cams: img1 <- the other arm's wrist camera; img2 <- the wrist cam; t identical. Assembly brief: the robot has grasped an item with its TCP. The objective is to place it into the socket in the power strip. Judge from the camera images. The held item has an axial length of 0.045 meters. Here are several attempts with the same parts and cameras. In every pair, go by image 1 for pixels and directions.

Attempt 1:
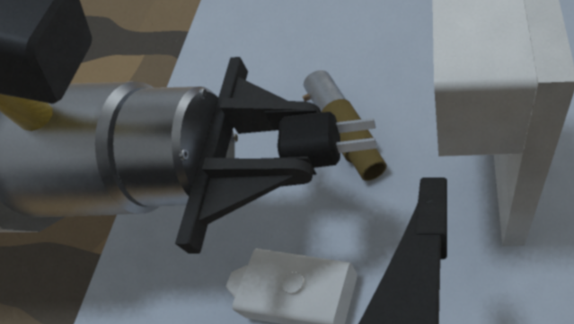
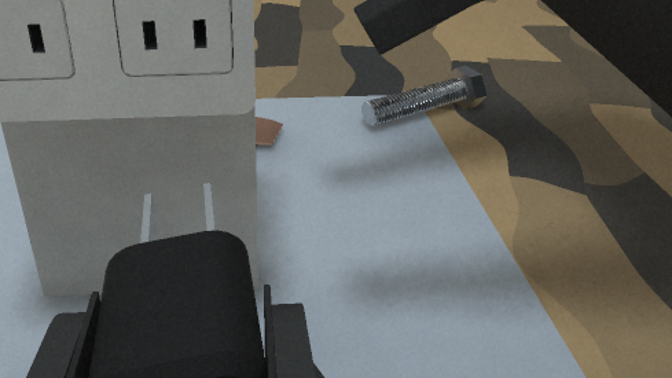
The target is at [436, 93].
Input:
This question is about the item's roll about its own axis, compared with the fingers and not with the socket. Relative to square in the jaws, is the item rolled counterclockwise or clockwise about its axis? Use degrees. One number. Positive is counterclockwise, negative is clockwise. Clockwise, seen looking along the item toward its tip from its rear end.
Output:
5

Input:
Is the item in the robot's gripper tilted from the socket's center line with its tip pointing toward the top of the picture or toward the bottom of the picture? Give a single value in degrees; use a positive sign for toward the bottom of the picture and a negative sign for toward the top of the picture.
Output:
-5

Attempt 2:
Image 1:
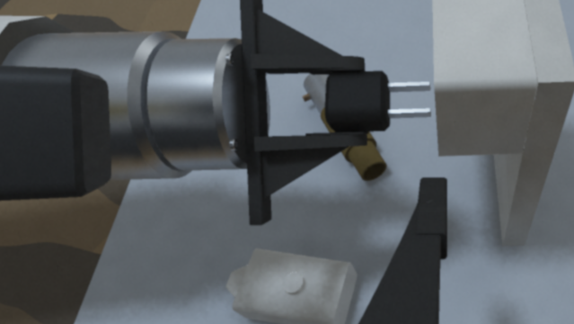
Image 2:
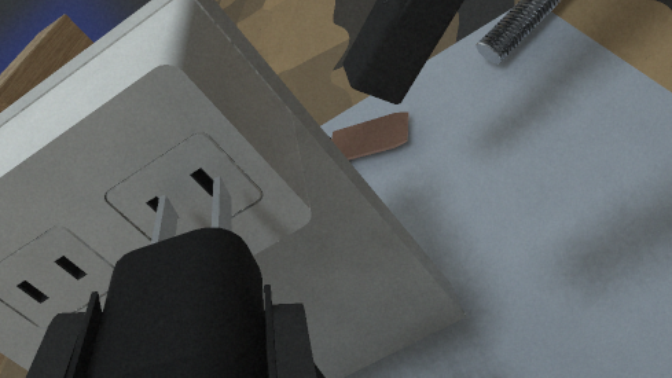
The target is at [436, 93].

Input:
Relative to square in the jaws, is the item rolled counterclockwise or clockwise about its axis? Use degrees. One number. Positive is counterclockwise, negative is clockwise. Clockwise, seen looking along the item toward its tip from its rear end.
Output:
20

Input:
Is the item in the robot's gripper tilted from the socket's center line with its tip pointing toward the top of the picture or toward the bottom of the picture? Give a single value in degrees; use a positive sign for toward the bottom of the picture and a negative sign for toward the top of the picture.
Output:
0

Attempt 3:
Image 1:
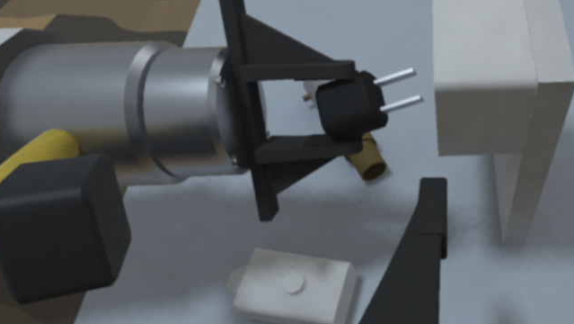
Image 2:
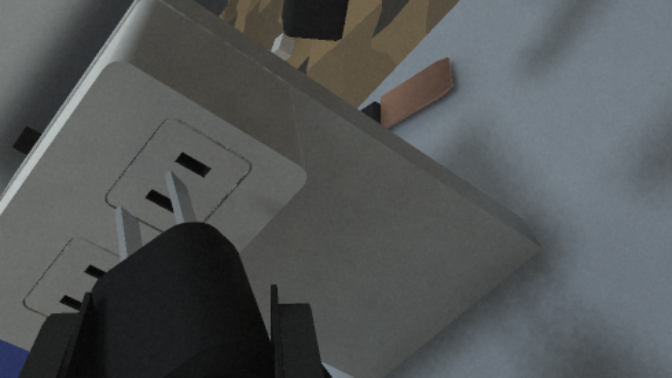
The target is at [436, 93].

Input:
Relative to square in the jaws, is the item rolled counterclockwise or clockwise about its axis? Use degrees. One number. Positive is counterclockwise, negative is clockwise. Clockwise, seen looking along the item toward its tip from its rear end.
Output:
29

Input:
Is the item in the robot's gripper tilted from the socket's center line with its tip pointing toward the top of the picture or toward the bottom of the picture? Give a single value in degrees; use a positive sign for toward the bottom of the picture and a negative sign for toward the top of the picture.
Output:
-16
